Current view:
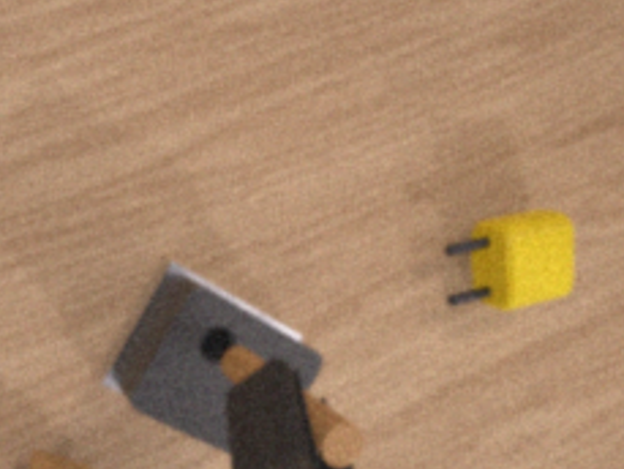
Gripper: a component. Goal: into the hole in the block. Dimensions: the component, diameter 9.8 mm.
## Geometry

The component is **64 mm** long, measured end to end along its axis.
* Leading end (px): (237, 363)
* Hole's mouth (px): (218, 345)
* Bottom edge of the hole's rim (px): (218, 362)
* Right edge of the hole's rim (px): (234, 343)
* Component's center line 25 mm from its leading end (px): (271, 389)
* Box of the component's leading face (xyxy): [221, 346, 253, 379]
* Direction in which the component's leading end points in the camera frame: [-0.39, -0.27, 0.88]
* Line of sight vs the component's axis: 26 degrees
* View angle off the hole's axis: 24 degrees
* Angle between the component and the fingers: 22 degrees
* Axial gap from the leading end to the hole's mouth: 18.3 mm
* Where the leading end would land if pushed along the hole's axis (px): (216, 347)
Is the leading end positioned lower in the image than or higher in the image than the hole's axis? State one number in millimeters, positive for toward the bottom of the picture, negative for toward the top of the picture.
0.4
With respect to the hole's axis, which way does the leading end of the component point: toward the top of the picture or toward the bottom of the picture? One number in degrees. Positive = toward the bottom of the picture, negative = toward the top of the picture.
0
